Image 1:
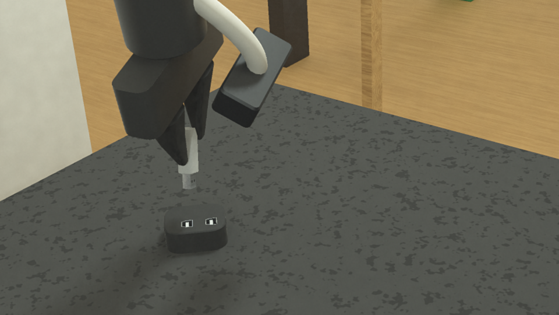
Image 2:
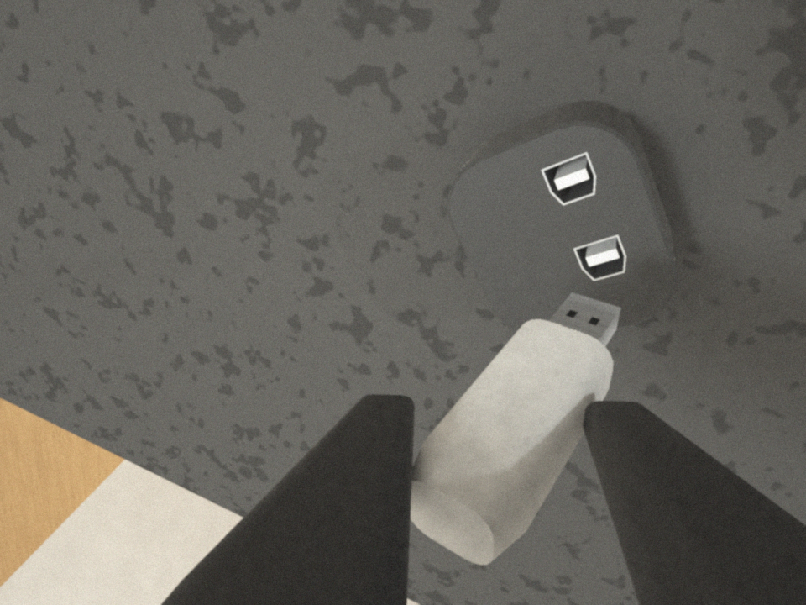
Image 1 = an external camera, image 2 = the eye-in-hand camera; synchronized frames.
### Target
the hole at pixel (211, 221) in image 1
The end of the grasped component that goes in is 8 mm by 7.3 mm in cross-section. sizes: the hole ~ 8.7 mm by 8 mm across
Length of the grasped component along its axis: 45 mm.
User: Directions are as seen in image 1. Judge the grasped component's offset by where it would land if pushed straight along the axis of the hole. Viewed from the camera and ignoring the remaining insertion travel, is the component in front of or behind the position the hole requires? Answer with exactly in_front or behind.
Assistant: in_front
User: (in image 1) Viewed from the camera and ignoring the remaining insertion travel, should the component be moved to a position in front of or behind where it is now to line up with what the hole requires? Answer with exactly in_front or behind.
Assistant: behind
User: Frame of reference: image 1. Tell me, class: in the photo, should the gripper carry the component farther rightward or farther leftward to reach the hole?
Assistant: It should carry it farther rightward.
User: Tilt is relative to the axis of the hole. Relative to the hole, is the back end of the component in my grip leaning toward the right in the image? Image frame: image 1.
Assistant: Yes
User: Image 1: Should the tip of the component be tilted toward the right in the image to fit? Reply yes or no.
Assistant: yes
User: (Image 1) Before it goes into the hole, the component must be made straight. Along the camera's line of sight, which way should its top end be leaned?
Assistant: Toward the camera
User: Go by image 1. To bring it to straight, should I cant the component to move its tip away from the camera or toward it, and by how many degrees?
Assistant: Tip away from the camera, 17°
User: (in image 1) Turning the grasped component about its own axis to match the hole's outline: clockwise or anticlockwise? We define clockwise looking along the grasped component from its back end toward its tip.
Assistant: Anticlockwise
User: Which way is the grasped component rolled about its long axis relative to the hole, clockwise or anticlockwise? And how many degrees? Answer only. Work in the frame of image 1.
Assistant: 28° clockwise
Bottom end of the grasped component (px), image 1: [189, 188]
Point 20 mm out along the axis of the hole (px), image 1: [208, 198]
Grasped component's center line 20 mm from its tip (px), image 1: [188, 161]
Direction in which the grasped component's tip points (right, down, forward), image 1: [0.02, 0.98, 0.18]
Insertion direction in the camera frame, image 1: [0.06, 0.88, 0.47]
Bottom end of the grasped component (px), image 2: [593, 317]
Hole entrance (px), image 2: [571, 180]
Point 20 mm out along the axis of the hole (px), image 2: [561, 219]
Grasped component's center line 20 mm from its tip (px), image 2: [541, 390]
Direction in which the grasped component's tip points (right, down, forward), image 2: [0.58, -0.50, 0.65]
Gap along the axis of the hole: 31.7 mm
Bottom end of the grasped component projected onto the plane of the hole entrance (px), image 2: [601, 237]
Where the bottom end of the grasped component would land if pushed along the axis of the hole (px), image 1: [193, 224]
